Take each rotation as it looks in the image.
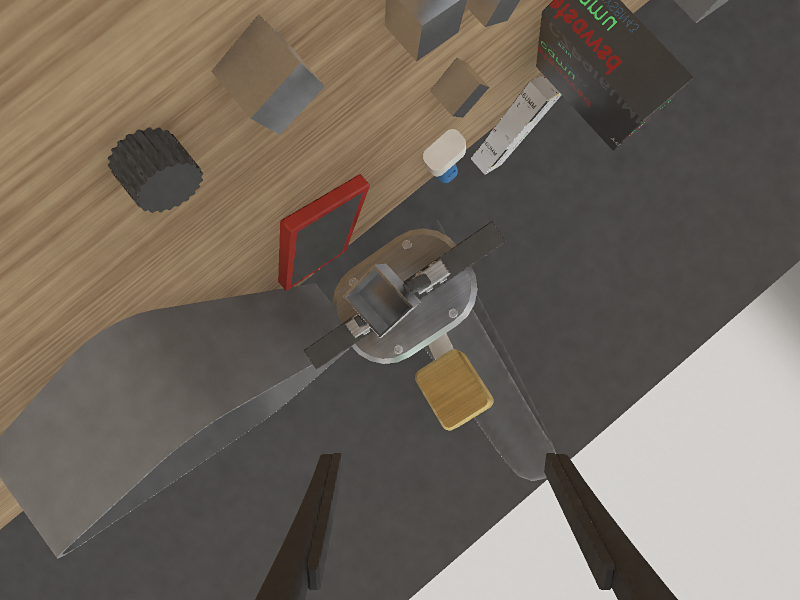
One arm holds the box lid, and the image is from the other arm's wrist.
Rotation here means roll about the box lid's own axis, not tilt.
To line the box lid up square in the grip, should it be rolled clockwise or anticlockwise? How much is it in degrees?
Clockwise, 9°

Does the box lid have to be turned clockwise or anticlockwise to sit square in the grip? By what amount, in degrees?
Clockwise, 9°
